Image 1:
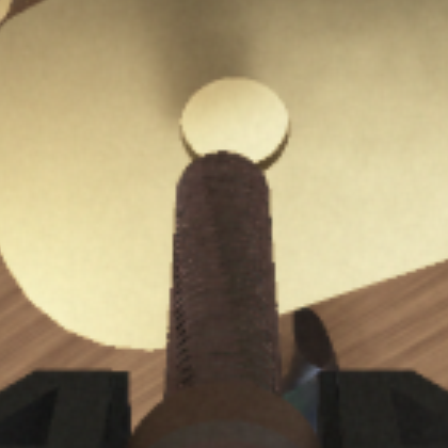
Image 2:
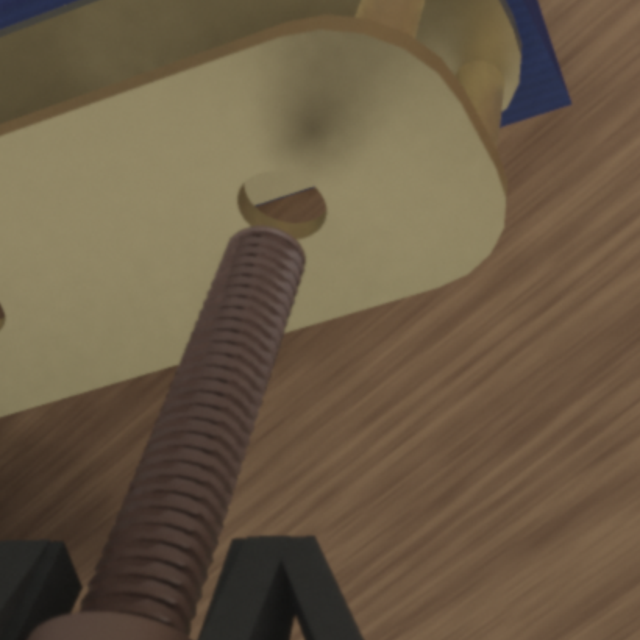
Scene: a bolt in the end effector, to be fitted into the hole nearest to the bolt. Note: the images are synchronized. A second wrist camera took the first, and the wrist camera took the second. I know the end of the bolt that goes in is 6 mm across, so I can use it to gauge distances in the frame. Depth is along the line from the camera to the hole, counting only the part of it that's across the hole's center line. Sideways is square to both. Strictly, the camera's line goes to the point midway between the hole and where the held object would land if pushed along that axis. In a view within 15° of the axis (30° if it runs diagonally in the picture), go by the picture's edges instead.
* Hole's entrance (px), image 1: [234, 129]
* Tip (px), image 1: [222, 192]
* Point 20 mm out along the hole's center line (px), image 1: [237, 258]
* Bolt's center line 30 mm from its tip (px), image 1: [223, 440]
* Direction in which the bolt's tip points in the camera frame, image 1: [0.00, -0.38, 0.93]
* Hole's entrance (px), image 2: [282, 206]
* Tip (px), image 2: [267, 253]
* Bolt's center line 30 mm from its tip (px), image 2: [137, 614]
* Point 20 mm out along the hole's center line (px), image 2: [215, 389]
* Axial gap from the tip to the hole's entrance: 7.5 mm
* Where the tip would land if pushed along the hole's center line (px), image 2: [289, 193]
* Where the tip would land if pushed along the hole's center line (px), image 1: [222, 148]
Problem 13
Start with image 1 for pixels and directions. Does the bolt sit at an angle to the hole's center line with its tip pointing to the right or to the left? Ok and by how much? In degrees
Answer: 0°
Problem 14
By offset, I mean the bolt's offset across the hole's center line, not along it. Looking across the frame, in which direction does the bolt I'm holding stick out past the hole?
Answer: To the left.
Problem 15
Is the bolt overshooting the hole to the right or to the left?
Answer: left
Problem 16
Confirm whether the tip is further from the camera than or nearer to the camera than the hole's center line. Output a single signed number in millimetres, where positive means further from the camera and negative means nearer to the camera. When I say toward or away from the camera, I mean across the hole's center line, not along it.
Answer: 1.3
